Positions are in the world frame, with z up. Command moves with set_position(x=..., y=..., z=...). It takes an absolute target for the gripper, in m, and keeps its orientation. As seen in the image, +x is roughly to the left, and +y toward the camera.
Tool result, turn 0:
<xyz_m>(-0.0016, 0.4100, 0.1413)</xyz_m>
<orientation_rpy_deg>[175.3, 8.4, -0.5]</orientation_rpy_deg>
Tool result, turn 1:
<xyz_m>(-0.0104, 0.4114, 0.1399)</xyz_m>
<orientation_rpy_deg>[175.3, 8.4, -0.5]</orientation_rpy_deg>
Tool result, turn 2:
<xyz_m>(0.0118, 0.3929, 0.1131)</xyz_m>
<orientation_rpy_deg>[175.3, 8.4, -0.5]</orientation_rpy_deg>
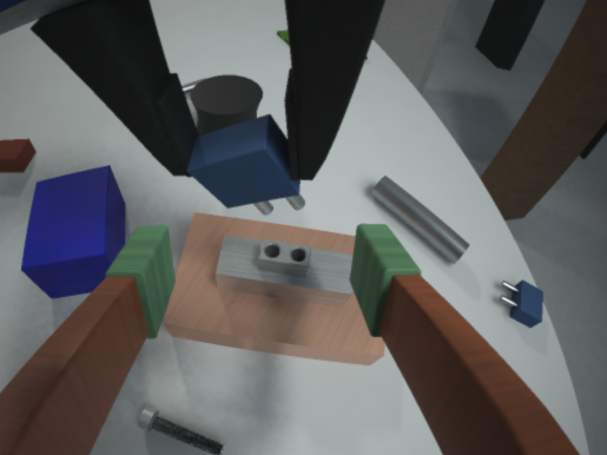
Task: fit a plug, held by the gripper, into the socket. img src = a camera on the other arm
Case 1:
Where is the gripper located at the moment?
(0.0118, 0.3929, 0.1131)
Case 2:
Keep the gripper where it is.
set_position(x=0.0118, y=0.3929, z=0.1131)
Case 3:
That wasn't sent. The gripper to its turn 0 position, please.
set_position(x=-0.0016, y=0.4100, z=0.1413)
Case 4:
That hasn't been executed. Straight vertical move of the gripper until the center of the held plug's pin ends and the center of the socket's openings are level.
set_position(x=0.0118, y=0.3929, z=0.0710)
